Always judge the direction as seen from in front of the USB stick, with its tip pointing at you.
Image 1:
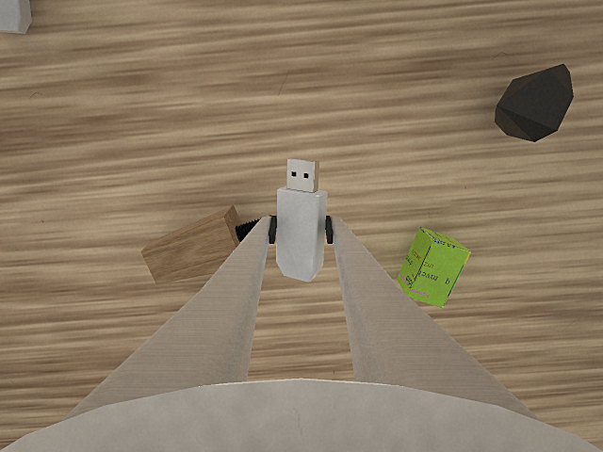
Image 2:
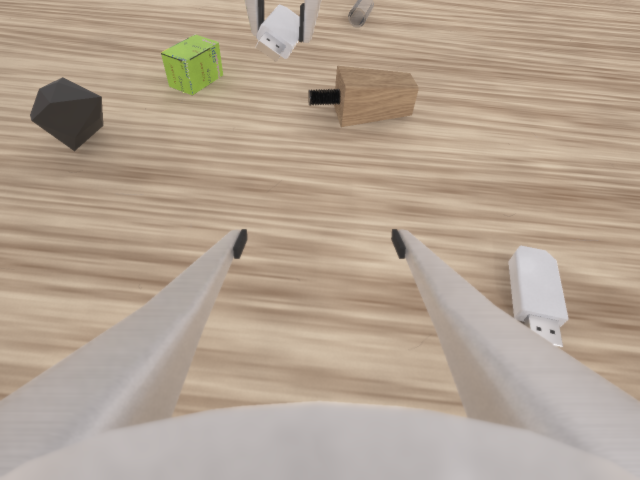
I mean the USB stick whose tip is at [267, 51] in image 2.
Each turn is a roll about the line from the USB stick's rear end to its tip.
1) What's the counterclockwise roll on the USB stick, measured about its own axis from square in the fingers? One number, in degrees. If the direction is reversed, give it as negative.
-28
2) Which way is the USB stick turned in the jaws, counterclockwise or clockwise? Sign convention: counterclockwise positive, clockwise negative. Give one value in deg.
-28
